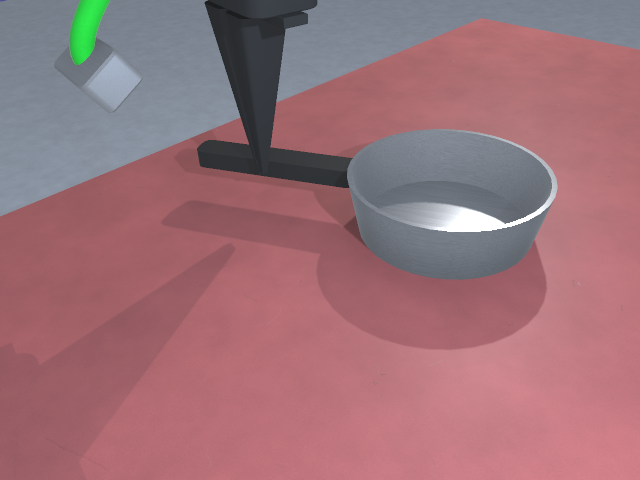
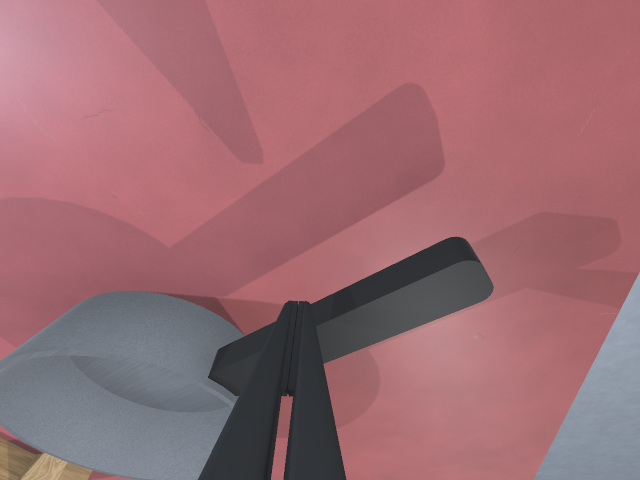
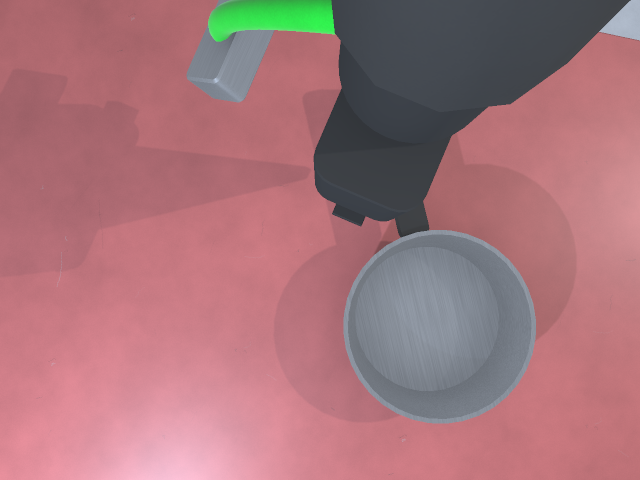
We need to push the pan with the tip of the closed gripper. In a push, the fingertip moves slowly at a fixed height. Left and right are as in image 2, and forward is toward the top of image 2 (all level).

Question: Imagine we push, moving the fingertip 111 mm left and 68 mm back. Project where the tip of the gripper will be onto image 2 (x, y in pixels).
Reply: [90, 390]

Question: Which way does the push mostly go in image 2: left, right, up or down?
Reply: left

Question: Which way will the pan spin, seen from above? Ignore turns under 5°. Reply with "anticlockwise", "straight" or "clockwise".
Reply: anticlockwise

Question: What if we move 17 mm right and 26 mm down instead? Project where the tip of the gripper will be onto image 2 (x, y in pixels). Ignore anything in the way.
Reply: [341, 262]

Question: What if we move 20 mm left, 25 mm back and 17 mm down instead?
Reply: [261, 312]
